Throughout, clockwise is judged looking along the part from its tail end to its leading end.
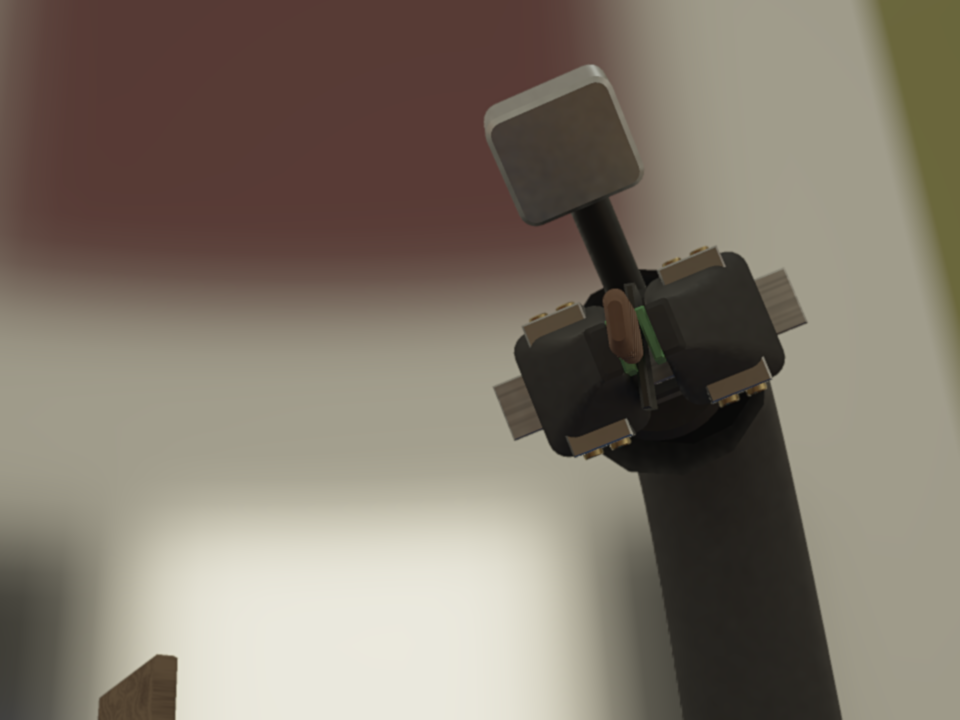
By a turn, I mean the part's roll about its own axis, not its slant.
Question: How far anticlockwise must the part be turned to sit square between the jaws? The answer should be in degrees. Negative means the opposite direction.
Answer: -14

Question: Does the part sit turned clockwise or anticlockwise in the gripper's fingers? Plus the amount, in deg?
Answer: Anticlockwise, 14 deg

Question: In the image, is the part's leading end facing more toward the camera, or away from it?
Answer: Toward
